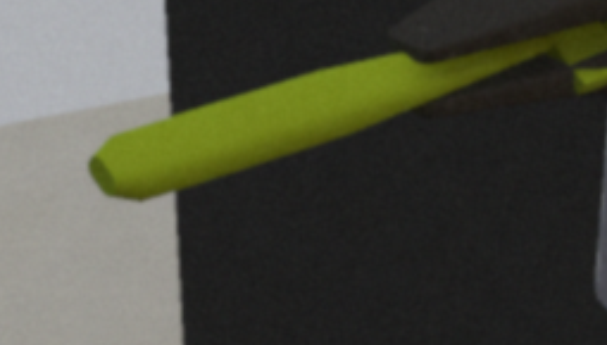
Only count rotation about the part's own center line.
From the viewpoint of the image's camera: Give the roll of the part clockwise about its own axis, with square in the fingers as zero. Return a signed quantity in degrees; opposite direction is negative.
30
